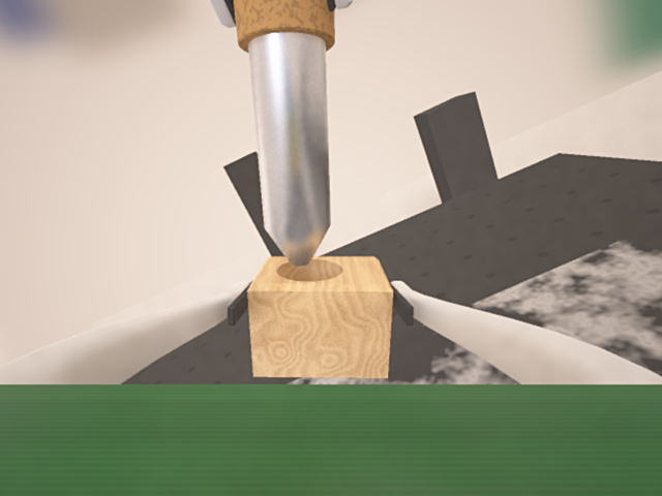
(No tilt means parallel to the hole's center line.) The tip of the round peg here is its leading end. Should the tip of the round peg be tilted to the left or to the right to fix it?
The tip should be tilted to the left.
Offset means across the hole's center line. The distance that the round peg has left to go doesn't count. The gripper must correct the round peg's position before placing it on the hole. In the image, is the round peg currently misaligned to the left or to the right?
To the left
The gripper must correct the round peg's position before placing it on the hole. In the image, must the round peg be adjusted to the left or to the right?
To the right
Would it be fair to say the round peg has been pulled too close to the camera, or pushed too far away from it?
pushed
